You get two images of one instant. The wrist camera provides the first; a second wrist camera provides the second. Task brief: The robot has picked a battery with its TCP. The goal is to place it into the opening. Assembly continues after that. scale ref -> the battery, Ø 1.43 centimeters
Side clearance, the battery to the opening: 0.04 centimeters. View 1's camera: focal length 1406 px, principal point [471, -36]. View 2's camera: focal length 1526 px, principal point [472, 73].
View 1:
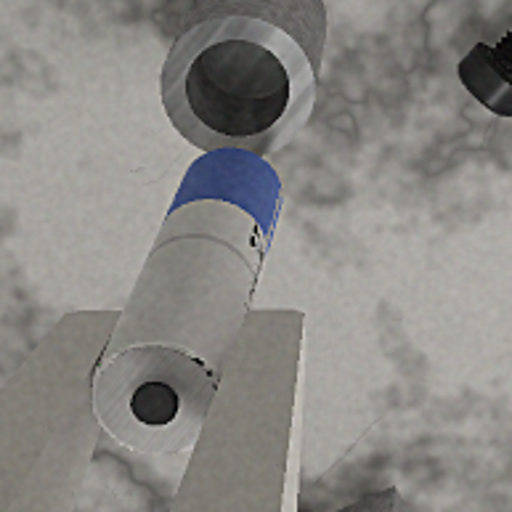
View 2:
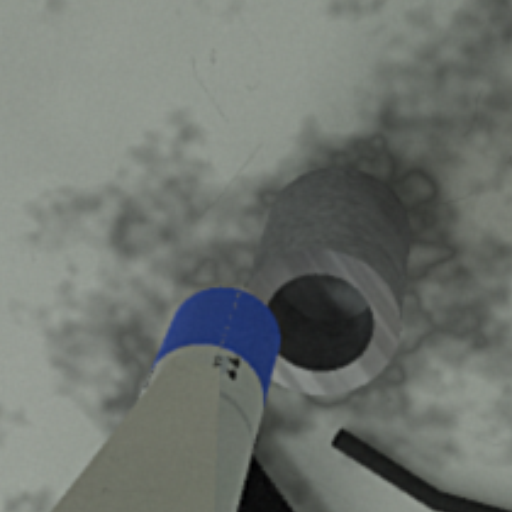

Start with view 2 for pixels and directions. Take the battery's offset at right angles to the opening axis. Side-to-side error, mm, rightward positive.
-12 mm

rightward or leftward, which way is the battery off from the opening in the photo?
leftward

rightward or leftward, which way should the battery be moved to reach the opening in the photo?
rightward
